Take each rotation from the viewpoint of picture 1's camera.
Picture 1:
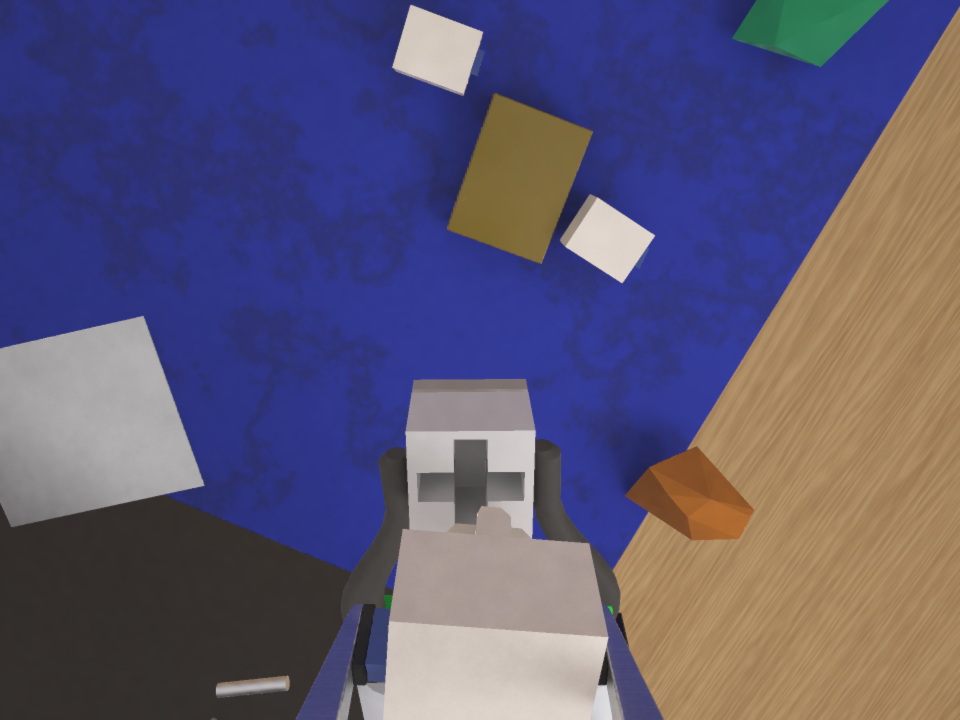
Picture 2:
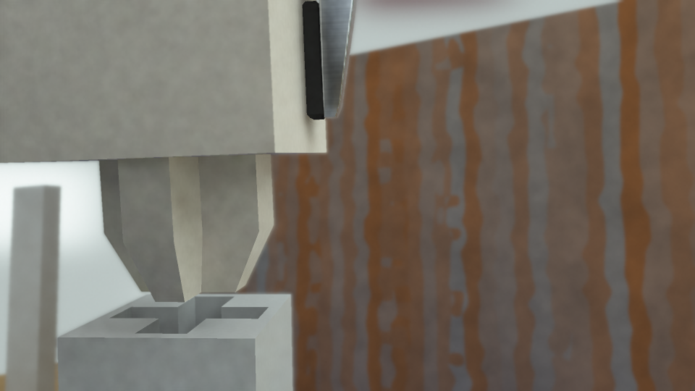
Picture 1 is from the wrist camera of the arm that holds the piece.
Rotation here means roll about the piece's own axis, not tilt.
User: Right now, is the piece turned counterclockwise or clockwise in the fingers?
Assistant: clockwise
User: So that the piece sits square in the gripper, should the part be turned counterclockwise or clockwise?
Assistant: counterclockwise
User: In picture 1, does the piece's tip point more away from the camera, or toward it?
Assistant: away
